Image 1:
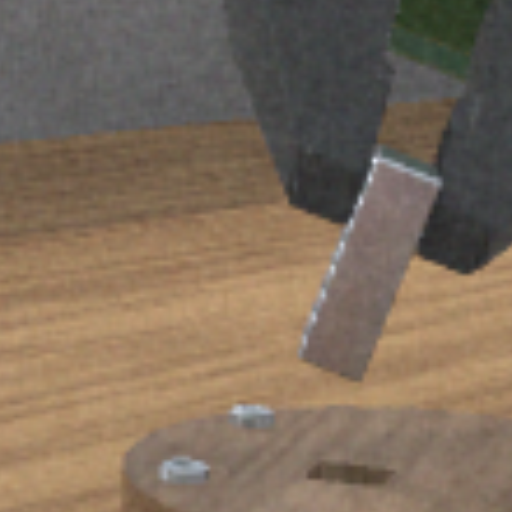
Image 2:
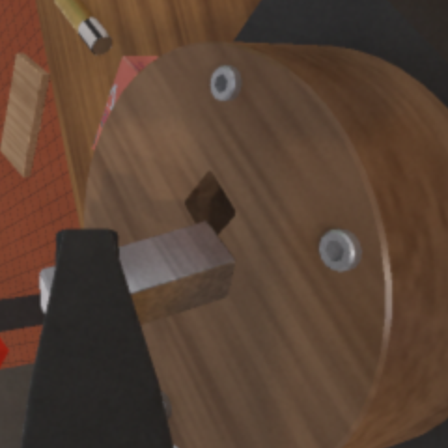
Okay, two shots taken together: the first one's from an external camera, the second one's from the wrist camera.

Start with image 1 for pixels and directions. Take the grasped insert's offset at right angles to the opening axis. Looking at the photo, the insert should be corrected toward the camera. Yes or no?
Yes
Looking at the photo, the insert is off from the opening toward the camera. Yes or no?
No
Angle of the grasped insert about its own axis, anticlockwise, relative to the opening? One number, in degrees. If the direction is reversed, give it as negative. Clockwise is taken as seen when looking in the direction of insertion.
12
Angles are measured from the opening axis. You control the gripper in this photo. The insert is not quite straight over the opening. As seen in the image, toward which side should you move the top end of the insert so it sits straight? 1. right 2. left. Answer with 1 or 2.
2
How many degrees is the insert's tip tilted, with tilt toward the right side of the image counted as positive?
-18°
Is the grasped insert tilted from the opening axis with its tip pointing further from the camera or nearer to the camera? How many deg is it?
Further, 3°
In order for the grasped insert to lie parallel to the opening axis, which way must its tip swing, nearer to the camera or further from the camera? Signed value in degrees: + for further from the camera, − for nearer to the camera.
-3
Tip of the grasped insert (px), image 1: (328,363)
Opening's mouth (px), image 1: (350,474)
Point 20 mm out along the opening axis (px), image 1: (360,337)
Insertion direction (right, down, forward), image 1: [-0.07, 0.92, 0.38]
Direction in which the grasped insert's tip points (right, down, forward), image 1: [-0.37, 0.83, 0.42]
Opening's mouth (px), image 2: (209,207)
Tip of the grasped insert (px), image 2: (218,258)
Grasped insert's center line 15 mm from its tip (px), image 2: (141,282)
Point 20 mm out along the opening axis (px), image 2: (128,215)
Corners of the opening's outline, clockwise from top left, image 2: (210,168), (237,213), (207,246), (183,202)
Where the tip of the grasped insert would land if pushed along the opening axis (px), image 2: (270,251)
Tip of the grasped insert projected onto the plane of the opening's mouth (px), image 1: (323,444)
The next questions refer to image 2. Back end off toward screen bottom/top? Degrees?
Toward screen bottom, 9°
